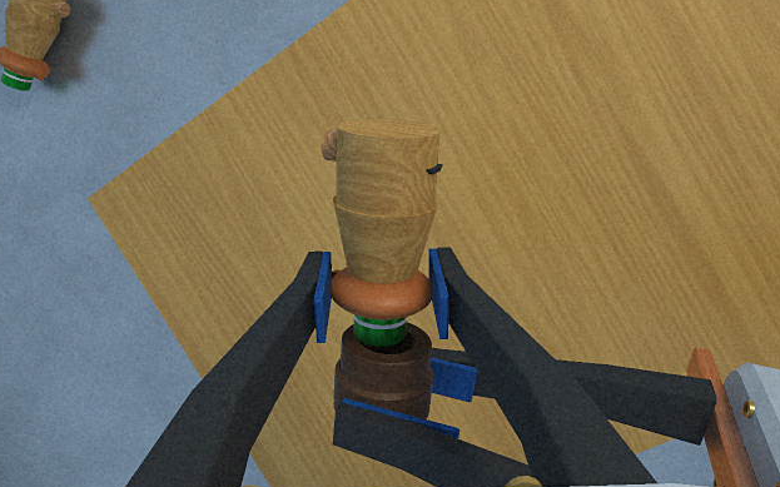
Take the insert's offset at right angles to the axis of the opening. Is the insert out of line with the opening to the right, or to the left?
left
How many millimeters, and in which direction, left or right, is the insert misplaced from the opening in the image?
2.2 mm, left
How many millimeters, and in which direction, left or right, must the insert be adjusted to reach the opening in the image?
2.2 mm, right
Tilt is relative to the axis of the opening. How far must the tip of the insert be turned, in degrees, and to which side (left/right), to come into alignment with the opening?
2 degrees, left
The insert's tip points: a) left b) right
b
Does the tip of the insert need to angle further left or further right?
Further left
